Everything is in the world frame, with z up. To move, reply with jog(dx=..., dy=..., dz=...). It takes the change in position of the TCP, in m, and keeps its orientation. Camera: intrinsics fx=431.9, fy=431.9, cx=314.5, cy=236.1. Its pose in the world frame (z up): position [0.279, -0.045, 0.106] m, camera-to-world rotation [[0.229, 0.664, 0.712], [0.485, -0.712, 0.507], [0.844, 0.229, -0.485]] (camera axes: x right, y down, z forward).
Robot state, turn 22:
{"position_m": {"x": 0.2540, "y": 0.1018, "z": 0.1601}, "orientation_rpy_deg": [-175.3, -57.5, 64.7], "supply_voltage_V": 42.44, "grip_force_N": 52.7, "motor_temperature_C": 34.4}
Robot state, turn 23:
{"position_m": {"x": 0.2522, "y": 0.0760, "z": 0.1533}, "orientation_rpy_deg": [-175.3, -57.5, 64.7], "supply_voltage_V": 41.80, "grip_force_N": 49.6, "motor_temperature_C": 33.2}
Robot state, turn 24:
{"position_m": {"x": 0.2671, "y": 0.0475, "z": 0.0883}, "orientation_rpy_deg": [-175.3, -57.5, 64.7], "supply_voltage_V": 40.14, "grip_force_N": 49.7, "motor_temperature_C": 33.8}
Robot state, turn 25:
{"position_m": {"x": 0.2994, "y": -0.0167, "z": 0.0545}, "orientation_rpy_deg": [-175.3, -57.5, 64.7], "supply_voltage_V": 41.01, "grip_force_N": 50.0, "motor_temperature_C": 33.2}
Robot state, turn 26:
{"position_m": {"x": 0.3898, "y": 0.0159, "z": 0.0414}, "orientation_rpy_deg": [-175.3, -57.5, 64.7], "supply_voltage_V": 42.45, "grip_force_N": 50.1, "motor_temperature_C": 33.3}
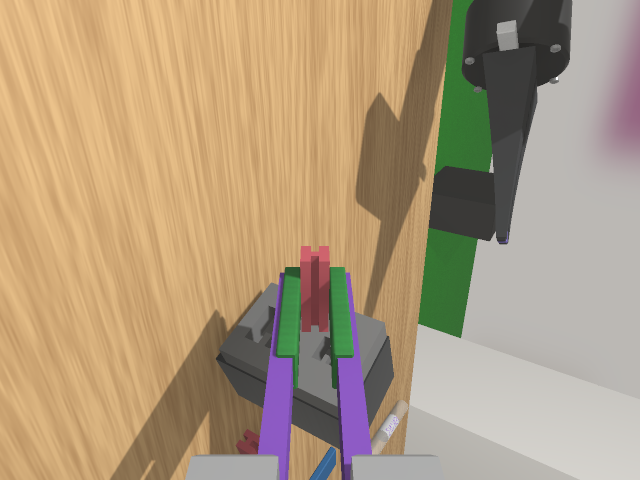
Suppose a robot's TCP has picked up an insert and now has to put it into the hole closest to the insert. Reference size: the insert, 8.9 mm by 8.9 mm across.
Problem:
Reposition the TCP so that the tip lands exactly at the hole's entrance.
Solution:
jog(dx=0.0147, dy=-0.0017, dz=0.0032)
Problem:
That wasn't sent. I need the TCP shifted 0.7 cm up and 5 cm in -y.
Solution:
jog(dx=0.0000, dy=-0.0500, dz=0.0070)
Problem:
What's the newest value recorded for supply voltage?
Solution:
42.45 V
